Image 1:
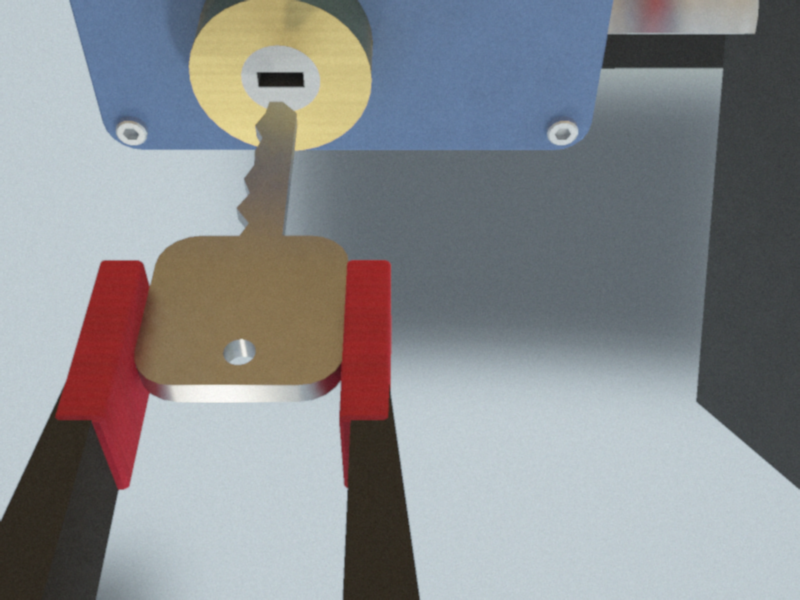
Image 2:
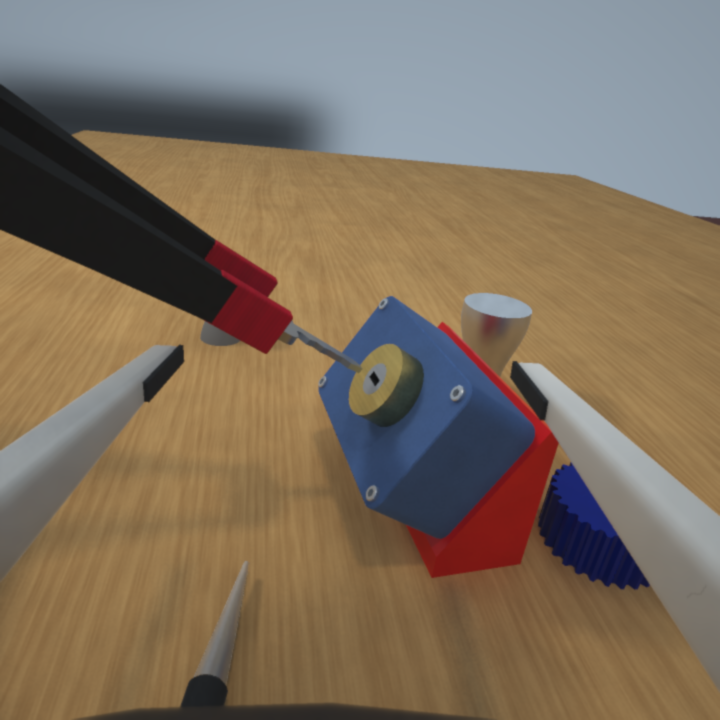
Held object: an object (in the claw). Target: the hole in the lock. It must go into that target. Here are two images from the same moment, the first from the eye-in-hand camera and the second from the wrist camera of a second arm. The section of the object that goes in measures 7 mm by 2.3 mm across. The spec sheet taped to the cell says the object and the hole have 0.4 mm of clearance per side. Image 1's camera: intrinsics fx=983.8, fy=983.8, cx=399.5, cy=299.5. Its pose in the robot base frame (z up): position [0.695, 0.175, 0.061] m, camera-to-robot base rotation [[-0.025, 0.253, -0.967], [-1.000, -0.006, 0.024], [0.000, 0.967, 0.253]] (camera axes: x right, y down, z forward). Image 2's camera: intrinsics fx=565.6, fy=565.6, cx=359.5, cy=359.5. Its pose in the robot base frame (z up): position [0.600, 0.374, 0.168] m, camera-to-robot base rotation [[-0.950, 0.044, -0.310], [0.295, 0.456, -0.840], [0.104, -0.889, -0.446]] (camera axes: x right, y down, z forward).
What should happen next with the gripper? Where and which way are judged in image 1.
It's lined up and straight, so push it straight in.
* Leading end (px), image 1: [276, 107]
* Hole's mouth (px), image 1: [280, 79]
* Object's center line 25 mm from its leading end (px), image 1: [261, 212]
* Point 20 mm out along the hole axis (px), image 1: [270, 156]
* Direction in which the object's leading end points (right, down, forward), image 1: [0.00, -0.74, 0.68]
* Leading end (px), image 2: [360, 369]
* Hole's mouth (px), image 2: [374, 378]
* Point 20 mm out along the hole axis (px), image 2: [333, 354]
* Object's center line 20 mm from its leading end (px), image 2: [317, 344]
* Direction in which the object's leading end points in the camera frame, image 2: [0.75, 0.45, 0.48]
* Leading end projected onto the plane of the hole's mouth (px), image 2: [374, 378]
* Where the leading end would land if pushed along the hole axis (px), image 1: [280, 79]
